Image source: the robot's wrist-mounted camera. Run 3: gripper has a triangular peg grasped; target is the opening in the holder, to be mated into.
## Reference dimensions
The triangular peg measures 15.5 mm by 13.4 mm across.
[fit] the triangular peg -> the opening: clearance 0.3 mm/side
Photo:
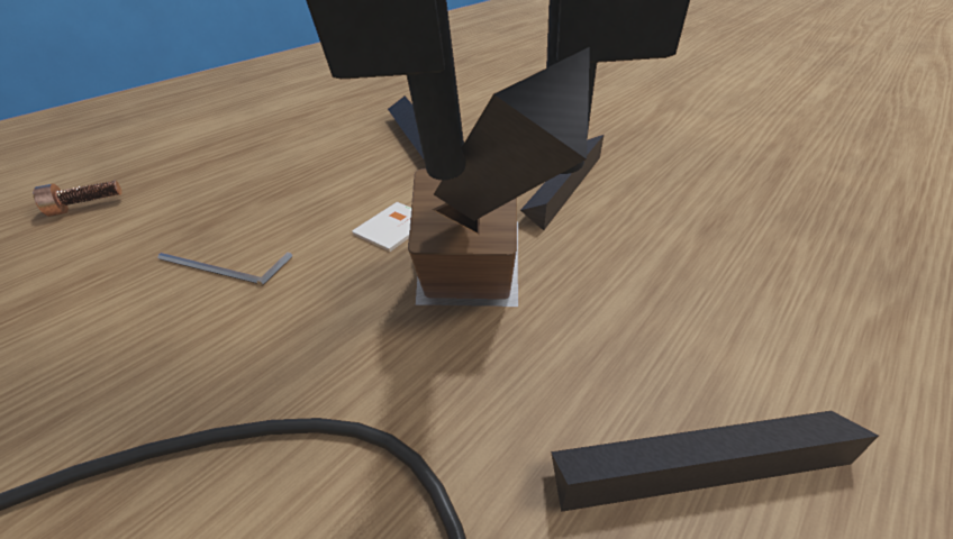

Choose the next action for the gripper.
Swing the triangular peg's back end 9° to the left and 24° away from the viewer, pivoting on its tip. Shift the triangular peg 1 mm toward the viewer. Then guide it straight in.
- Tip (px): [461, 196]
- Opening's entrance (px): [463, 210]
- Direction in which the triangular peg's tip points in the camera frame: [-0.19, -0.01, 0.98]
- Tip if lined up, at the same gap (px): [462, 197]
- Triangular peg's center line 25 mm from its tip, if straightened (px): [456, 147]
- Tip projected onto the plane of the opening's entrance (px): [462, 208]
